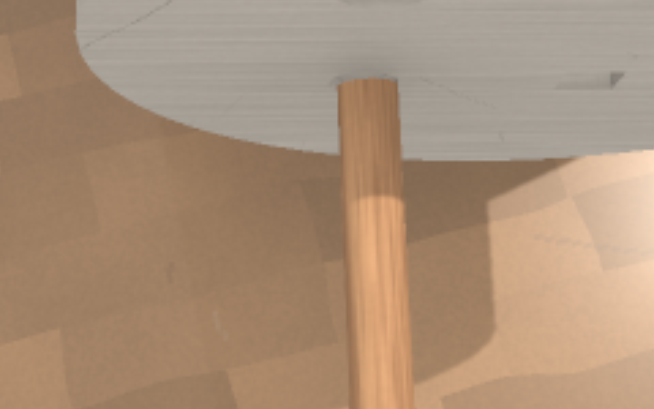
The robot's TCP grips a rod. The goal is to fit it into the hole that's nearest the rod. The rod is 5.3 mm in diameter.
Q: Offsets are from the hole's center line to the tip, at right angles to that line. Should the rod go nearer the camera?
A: No
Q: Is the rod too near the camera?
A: Yes
